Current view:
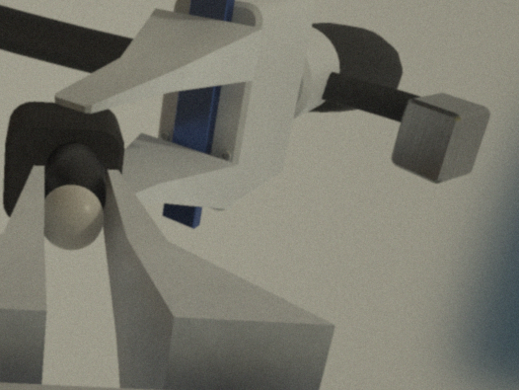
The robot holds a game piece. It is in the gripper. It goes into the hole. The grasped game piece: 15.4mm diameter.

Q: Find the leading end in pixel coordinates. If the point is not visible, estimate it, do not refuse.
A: (76,170)
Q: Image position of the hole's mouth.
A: (73,168)
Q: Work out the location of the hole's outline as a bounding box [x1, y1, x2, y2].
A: [45, 141, 101, 193]
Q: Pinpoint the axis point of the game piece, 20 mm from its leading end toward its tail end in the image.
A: (74,192)
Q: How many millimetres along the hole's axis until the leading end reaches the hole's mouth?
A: 8.3 mm
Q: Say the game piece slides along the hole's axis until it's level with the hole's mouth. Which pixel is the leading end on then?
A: (75,158)
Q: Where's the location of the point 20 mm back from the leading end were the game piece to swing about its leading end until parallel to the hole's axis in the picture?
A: (79,204)
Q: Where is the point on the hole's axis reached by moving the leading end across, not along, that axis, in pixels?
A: (74,180)
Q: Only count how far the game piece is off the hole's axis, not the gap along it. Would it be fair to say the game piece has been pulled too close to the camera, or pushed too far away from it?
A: pulled
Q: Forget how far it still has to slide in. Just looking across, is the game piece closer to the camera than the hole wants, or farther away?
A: closer
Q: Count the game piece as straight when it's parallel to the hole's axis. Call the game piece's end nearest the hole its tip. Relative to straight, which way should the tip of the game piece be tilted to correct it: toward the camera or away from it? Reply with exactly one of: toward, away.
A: toward
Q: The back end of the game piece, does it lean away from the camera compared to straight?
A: No
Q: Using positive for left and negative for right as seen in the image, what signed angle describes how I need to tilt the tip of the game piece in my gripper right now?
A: 3°
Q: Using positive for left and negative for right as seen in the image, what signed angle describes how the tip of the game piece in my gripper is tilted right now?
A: -3°
